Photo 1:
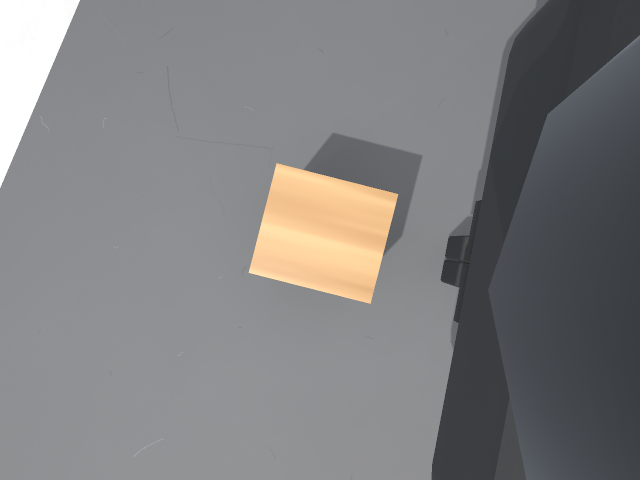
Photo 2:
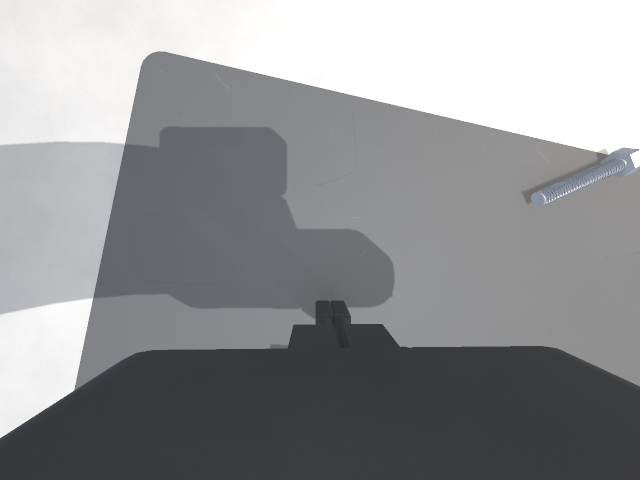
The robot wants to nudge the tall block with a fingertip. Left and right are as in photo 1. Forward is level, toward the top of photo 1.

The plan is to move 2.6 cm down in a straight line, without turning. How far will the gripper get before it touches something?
About 0.6 cm
